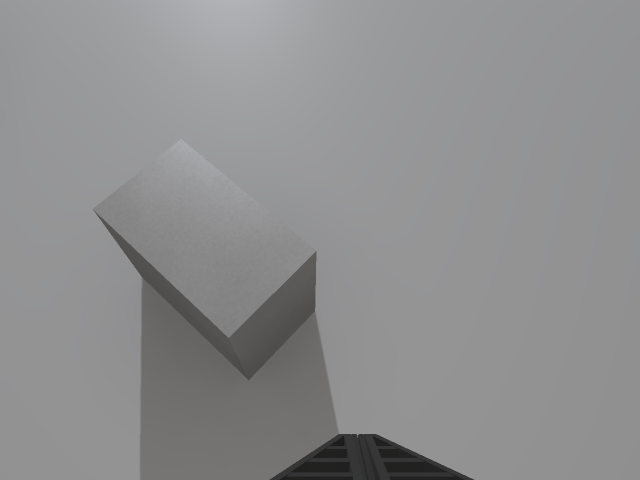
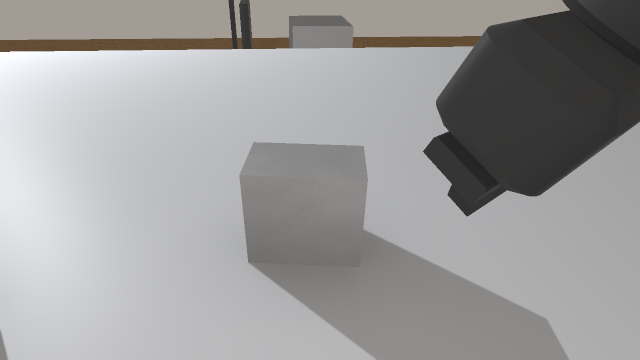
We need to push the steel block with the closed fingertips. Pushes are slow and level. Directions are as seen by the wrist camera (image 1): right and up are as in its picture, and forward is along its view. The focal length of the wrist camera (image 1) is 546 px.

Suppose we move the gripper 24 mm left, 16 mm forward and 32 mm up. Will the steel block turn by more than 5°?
No

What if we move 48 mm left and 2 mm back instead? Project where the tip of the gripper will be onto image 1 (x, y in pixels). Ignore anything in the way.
[131, 463]
